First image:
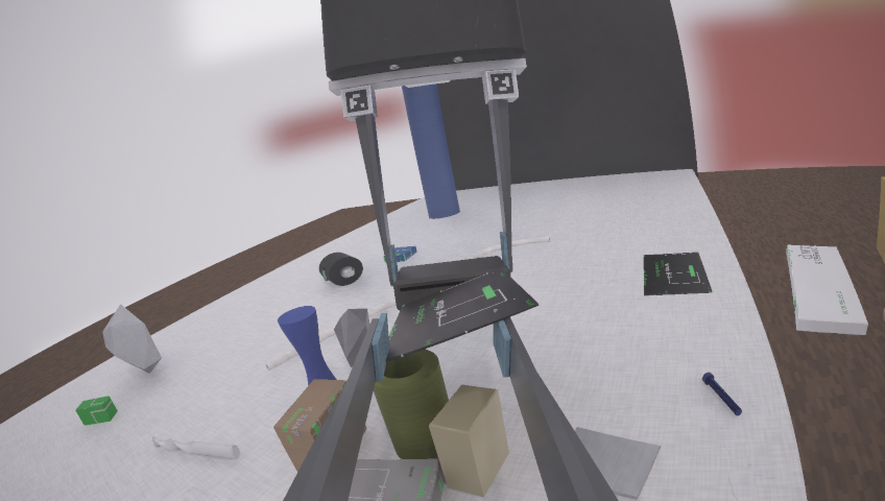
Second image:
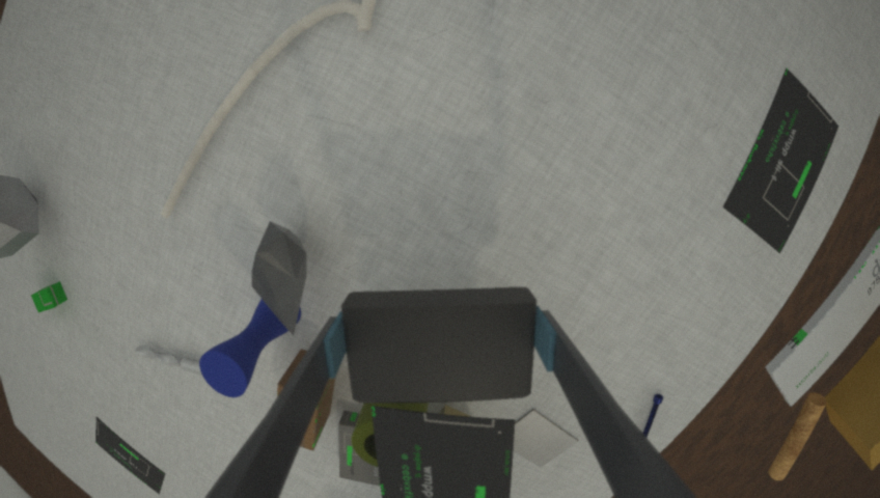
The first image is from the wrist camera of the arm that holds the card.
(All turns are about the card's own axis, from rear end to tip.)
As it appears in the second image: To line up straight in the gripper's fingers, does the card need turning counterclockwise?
yes

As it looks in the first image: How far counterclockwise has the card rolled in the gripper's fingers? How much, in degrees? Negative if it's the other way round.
19
